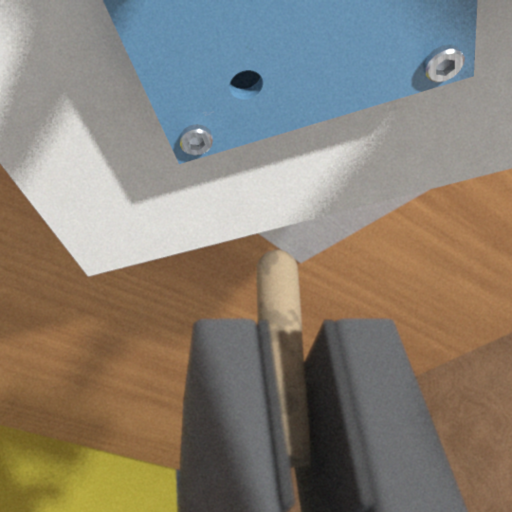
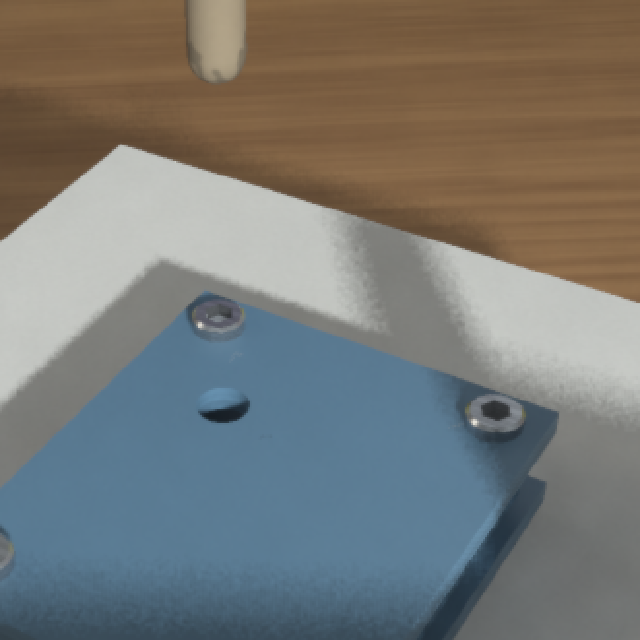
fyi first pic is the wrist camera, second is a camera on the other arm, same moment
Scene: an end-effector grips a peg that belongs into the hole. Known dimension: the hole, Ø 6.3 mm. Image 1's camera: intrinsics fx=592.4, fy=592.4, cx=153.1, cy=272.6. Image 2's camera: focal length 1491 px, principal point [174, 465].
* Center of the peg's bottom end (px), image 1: [276, 253]
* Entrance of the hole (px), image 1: [246, 85]
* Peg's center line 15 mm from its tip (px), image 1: [280, 349]
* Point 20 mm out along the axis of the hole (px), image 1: [259, 156]
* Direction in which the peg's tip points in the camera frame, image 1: [0.07, -0.85, 0.52]
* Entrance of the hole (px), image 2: [222, 405]
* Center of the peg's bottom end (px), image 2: [217, 81]
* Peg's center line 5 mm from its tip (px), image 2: [216, 30]
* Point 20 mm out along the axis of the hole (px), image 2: [219, 261]
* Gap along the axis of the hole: 4.09 cm
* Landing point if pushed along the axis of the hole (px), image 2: [224, 404]
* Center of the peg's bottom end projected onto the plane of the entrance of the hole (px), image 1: [245, 84]
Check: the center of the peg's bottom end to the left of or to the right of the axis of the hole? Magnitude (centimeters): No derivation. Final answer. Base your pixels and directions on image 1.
0.01 cm left
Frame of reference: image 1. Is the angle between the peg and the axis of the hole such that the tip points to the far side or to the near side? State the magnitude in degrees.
5° to the near side
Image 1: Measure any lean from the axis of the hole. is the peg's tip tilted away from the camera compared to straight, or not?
no
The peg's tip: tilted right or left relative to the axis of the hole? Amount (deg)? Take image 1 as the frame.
6° right
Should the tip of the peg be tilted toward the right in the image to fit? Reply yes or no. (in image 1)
no
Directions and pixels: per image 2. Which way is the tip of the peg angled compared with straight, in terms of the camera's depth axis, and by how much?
Toward the camera, 8°
